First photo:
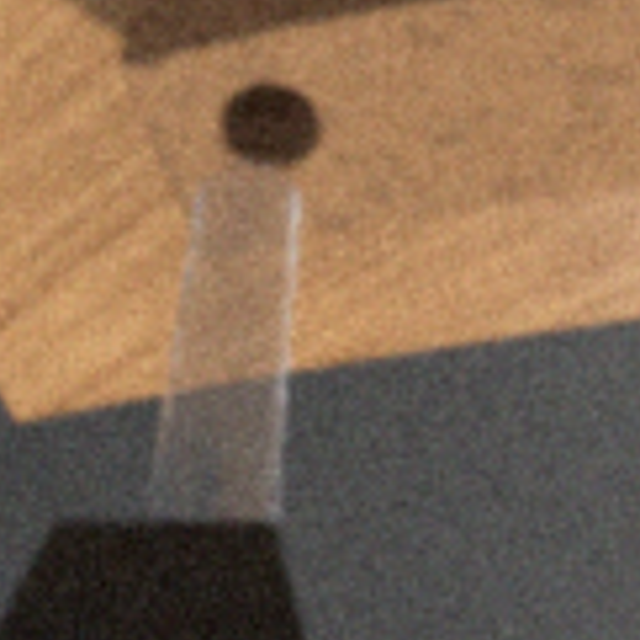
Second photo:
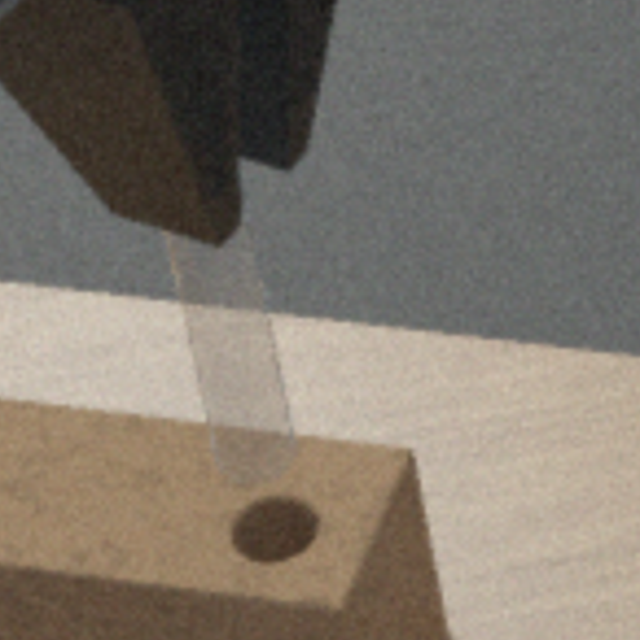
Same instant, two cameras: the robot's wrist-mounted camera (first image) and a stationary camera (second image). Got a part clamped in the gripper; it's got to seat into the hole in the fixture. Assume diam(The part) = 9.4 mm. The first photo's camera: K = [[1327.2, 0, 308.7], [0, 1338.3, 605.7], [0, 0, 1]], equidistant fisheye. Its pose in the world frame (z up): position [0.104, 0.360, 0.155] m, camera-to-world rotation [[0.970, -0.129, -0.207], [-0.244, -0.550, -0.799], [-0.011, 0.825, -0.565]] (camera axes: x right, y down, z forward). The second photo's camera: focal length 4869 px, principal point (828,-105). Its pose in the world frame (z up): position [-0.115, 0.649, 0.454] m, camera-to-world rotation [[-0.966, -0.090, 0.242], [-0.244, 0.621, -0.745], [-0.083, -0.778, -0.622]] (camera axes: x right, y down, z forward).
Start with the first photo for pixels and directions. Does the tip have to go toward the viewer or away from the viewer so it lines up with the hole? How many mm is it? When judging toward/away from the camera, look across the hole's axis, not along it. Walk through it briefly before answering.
The first photo: tip at (248,197), hole at (268,127)
The second photo: tip at (257,458), hole at (274,528)
Let g be the gap along the axis, d the offset away from the first photo's camera, and s the offset to the right in the first photo
s ≈ -1.5 mm
In the first photo it looks 6.7 mm out along the axis: 0.58 g + 0.82 d + 0.01 s = 6.7
In the second photo it looks -0.2 mm across the axis (right is positive): 0.73 d - 0.69 s = -0.2
Solving: g = 14.0 mm, d = -1.7 mm
=> 1.7 mm away
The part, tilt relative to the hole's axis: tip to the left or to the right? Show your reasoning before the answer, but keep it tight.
Tip at (248,197)
30 mm back along its center line: (221,432)
If it were straight, that would be at (232,438)
The difference has a component of 11.8 px to the left
At about 12.87 px/mm, that's 11.8 / 12.87 = 0.9 mm
Its tail end leans asin(0.9 / 30) = 2° that way, so its tip points to the right
=> Right
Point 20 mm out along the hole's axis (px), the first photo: (261,253)
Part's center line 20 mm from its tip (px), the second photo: (231,339)
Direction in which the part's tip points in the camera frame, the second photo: [0.07, 0.76, 0.65]
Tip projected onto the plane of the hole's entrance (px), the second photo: (275,542)
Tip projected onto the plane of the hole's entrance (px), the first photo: (254,113)
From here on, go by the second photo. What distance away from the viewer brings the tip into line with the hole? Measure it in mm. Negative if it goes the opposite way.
2.2
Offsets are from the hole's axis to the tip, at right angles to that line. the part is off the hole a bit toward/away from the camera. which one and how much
toward, 2.2 mm
